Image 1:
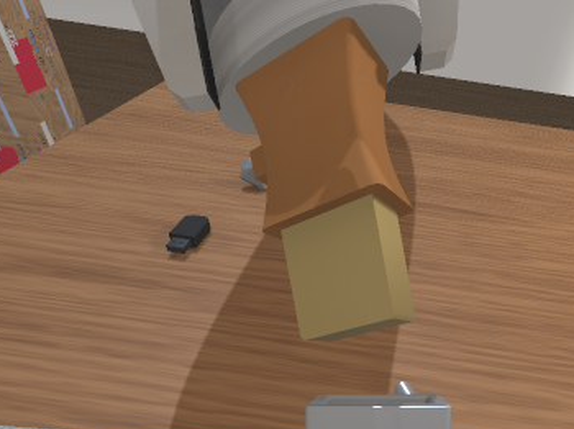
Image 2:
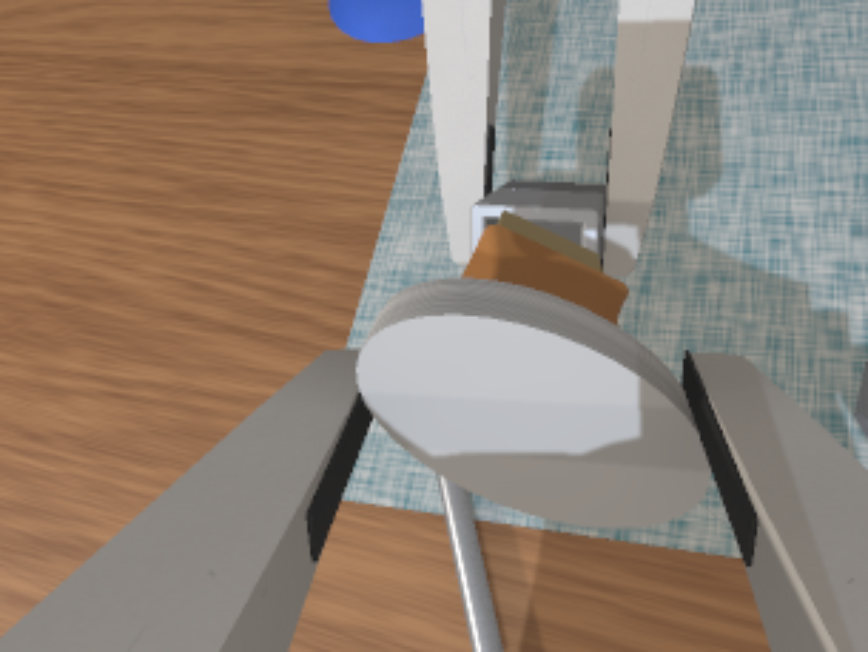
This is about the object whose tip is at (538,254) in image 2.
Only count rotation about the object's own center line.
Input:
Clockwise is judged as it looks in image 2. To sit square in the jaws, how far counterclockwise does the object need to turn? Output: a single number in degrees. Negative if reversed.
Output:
+25
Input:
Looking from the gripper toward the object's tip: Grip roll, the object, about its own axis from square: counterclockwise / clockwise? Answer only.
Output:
Clockwise
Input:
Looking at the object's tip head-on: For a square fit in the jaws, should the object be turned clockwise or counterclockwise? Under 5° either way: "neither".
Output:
Clockwise
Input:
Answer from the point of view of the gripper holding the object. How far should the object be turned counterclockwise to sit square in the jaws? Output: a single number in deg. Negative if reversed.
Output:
+25
